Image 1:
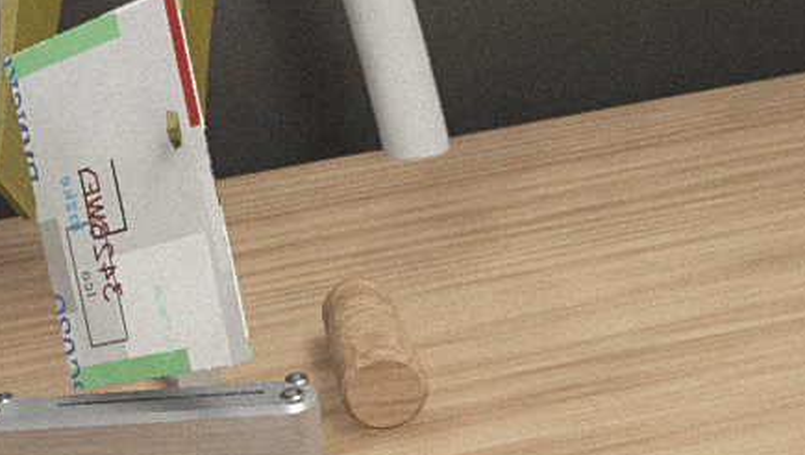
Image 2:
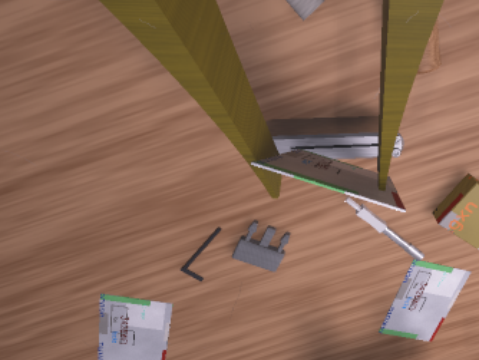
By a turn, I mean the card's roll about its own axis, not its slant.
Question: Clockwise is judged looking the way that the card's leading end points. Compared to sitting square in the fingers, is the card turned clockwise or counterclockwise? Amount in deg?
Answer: Clockwise, 18°
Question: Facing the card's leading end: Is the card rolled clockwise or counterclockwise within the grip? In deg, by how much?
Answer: Counterclockwise, 18°
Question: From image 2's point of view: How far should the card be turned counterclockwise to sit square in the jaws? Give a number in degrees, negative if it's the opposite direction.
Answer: 18
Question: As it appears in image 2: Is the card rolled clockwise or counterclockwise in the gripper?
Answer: Clockwise
